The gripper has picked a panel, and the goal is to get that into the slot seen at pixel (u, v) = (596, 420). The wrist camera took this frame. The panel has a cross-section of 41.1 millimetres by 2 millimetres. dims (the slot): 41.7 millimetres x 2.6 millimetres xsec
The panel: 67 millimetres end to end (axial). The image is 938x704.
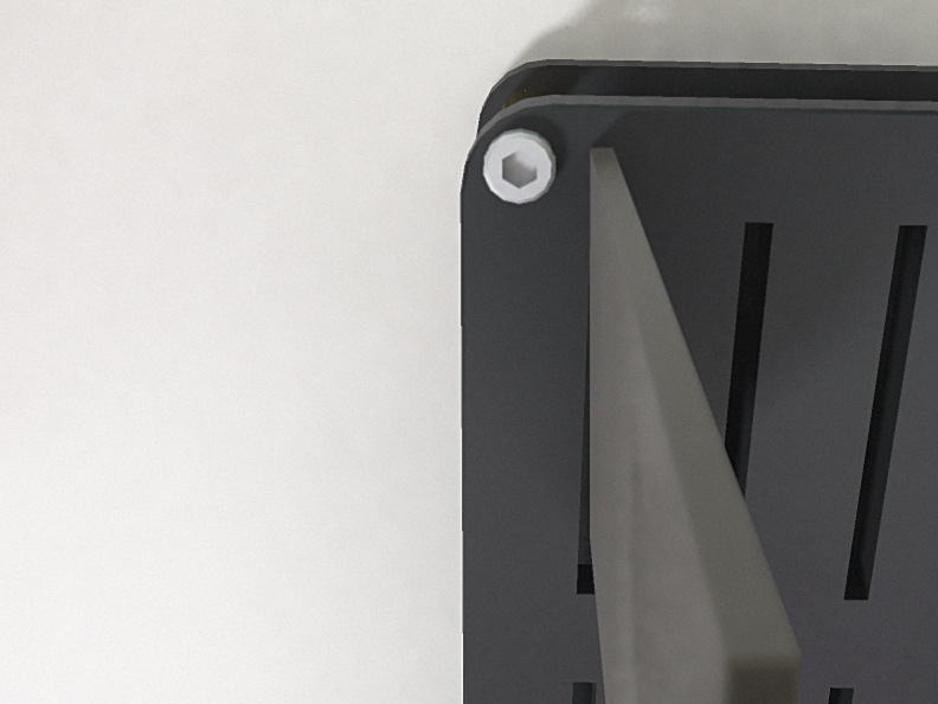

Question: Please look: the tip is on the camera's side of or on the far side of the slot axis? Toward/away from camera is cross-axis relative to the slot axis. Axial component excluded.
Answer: Camera's side

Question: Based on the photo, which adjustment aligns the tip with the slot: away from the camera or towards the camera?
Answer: Away

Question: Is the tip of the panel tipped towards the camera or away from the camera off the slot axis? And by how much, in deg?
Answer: 0 deg

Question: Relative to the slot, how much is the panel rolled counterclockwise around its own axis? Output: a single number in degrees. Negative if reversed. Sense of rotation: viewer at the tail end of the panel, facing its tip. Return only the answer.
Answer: +2

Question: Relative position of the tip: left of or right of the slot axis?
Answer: Right

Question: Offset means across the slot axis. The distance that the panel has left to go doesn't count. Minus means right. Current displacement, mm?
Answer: -1 mm

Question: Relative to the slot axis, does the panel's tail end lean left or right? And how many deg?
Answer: 0 deg

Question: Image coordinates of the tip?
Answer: (600, 355)

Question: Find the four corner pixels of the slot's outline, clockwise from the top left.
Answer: (591, 219), (619, 219), (600, 594), (576, 594)

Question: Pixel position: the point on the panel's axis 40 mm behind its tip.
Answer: (643, 628)

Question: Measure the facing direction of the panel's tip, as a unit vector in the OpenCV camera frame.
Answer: [0.01, -0.33, 0.94]

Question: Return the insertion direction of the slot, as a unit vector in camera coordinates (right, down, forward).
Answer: [0.01, -0.34, 0.94]

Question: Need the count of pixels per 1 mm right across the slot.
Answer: 10.0

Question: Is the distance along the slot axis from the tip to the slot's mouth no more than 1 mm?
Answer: Yes

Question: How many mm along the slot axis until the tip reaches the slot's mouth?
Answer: 0 mm

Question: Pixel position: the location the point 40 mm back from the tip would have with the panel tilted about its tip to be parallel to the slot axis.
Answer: (641, 630)

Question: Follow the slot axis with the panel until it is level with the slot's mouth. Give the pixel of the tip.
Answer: (600, 354)

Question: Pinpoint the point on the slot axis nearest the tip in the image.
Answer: (596, 421)
